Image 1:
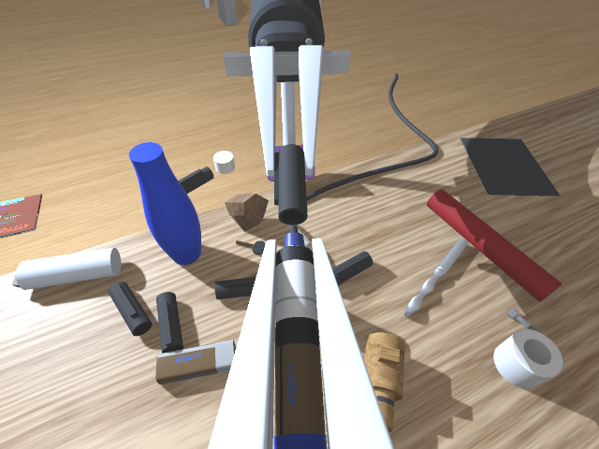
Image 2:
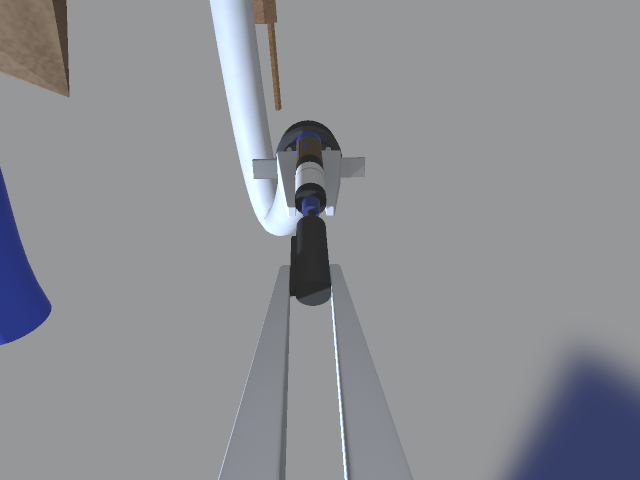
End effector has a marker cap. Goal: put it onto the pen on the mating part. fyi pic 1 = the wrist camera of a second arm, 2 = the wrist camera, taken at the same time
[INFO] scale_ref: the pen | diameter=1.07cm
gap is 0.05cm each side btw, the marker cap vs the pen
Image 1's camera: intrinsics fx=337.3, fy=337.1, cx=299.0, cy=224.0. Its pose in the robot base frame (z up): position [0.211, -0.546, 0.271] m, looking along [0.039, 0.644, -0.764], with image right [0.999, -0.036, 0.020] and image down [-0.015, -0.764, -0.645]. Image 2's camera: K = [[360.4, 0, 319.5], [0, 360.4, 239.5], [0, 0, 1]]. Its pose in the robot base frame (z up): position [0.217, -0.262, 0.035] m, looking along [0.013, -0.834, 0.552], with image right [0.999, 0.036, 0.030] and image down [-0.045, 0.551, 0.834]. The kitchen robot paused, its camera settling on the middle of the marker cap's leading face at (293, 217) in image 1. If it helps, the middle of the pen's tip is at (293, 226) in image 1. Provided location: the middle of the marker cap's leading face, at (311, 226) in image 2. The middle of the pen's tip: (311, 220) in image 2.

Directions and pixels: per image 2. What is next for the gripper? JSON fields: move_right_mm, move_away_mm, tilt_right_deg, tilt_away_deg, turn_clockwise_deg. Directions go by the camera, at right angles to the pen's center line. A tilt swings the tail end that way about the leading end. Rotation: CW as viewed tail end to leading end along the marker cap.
{"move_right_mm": 0.3, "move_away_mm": 0.1, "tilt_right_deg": 0, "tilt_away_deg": 0, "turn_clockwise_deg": 0}
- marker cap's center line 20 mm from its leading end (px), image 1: (292, 188)
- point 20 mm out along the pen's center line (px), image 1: (293, 197)
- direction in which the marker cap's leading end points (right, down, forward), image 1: [0.03, 0.82, -0.57]
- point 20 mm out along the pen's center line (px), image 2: (312, 243)
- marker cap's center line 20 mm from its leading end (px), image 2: (311, 251)
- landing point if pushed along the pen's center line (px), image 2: (310, 220)
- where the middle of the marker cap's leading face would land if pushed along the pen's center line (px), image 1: (293, 226)
